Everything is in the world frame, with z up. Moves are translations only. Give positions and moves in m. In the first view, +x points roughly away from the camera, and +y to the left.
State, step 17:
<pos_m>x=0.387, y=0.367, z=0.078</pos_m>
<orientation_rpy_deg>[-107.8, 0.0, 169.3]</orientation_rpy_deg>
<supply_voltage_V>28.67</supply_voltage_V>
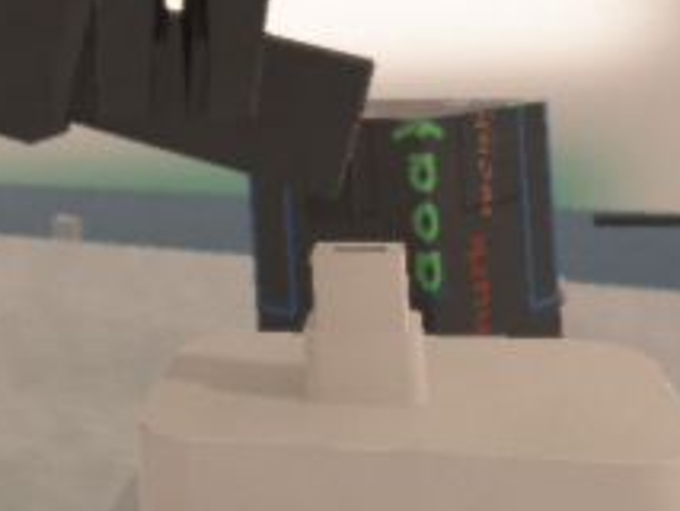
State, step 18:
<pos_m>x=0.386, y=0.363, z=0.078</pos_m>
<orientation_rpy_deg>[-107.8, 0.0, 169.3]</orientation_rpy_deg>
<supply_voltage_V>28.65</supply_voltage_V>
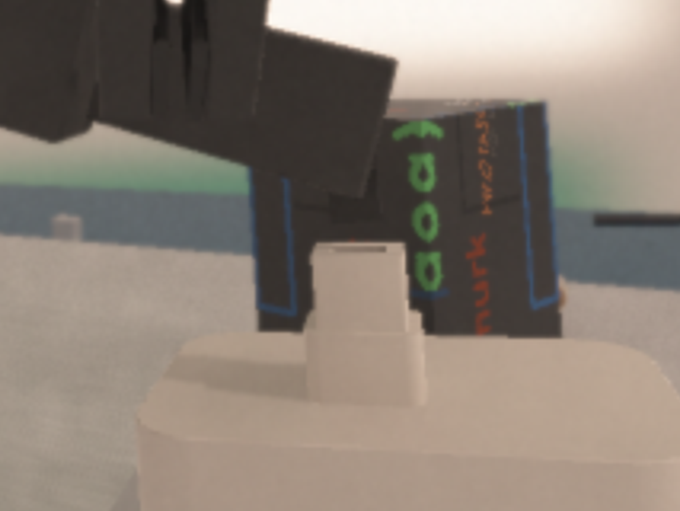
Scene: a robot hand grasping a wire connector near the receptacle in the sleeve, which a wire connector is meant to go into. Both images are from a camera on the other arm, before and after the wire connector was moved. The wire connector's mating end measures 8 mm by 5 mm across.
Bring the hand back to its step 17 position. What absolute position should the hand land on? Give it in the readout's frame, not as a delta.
x=0.387, y=0.367, z=0.078
